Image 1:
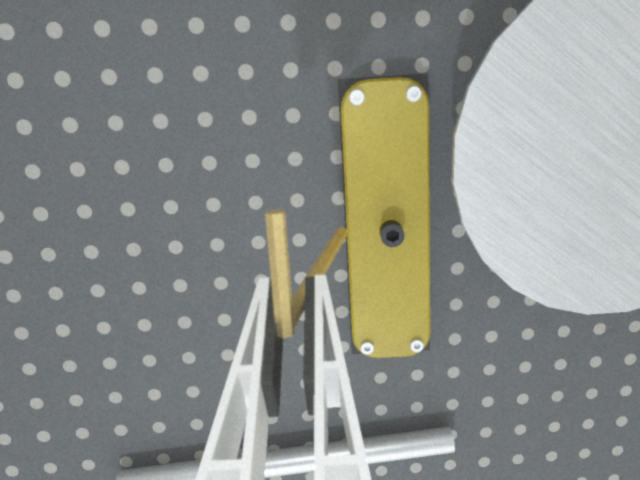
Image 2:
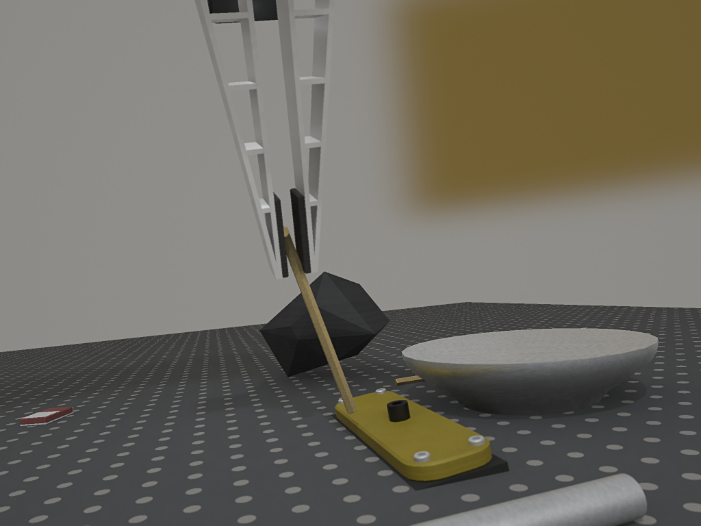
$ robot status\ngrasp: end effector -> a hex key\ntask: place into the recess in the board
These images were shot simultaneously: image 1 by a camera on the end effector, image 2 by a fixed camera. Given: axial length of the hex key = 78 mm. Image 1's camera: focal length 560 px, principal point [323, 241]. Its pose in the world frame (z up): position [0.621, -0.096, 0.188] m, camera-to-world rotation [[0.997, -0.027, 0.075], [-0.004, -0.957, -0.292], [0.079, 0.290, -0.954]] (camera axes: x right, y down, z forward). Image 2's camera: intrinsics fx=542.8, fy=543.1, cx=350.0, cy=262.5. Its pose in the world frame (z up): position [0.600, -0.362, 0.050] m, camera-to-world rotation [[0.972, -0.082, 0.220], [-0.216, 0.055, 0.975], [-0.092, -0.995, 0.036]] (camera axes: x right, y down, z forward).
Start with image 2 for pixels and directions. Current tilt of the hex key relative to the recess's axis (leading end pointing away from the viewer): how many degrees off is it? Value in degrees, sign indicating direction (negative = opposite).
3
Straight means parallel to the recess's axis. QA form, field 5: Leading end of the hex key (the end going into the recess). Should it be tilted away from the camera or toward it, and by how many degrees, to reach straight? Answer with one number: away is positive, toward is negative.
-3°
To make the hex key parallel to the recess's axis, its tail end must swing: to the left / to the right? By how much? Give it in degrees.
11° right
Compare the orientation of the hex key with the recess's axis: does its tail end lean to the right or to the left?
Left
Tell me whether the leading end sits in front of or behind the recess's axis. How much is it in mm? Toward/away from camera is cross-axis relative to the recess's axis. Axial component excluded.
2.4 mm in front
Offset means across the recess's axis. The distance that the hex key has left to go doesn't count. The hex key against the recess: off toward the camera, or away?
toward the camera
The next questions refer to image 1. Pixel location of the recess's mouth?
[392, 236]
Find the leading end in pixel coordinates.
[341, 232]
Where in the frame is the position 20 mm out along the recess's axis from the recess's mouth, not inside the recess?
[399, 254]
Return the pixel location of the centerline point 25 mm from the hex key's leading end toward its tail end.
[328, 254]
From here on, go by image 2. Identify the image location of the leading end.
[352, 411]
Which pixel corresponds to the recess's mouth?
[397, 403]
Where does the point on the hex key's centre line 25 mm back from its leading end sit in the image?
[329, 352]
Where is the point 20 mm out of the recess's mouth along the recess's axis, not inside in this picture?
[387, 353]
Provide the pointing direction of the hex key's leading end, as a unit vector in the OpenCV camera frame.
[0.36, 0.93, 0.04]
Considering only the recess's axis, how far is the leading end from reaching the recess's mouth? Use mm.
0.5 mm
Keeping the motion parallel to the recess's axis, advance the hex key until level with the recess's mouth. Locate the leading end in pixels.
[352, 412]
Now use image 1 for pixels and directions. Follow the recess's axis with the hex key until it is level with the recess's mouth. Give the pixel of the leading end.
[341, 231]
